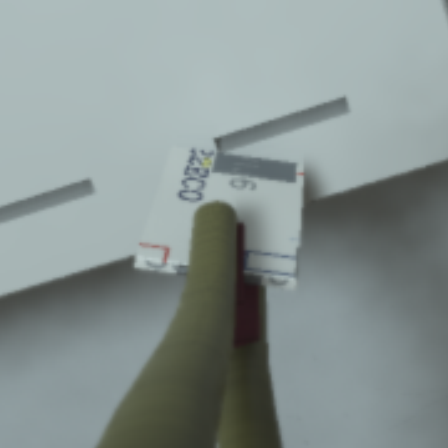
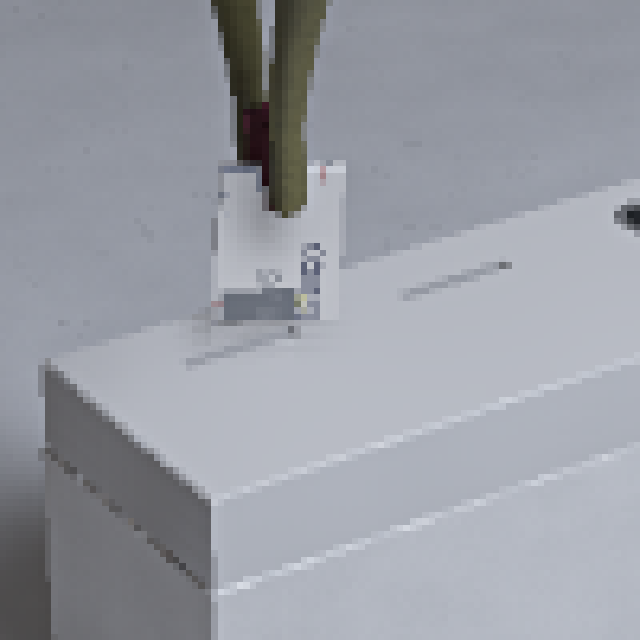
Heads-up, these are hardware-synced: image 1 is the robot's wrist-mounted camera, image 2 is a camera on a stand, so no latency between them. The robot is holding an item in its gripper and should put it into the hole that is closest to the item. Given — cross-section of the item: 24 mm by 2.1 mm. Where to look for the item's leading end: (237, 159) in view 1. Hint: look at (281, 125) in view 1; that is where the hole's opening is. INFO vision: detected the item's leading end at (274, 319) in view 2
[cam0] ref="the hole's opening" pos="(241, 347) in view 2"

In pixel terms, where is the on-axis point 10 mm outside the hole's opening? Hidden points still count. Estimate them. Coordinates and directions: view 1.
(282, 152)
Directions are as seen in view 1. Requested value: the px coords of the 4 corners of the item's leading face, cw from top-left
(172, 145), (304, 163), (302, 173), (171, 155)
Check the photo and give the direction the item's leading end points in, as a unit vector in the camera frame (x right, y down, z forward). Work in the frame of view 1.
[0.09, -0.37, 0.93]
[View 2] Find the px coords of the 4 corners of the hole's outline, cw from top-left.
(179, 361), (292, 326), (301, 332), (188, 368)
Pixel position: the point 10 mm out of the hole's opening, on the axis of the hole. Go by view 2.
(239, 300)
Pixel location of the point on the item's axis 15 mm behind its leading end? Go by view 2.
(278, 248)
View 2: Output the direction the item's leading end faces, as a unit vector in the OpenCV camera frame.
[-0.03, 0.93, 0.37]
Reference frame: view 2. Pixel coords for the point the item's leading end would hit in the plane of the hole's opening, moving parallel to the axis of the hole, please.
(275, 328)
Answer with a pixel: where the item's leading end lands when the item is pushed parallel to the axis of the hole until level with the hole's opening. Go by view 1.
(237, 154)
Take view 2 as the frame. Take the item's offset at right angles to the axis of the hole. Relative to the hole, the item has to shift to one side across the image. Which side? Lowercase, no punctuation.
left
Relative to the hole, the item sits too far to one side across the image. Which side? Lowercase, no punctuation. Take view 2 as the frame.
right
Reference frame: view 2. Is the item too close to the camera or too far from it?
Too far
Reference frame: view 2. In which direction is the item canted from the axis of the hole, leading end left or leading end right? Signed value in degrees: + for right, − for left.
-3
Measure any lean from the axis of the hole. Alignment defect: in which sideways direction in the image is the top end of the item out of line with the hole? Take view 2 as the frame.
Right
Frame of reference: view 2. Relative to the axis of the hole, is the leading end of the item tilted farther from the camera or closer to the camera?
closer
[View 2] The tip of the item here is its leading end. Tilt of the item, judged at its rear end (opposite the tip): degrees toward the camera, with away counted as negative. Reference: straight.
-3°
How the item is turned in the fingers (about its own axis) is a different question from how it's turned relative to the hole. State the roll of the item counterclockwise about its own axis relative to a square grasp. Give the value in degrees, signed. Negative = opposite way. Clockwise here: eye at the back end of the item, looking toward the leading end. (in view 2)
-26
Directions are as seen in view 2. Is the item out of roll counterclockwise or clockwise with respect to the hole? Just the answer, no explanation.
clockwise
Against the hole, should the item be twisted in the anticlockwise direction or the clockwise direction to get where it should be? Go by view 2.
anticlockwise
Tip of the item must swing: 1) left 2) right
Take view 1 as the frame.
1
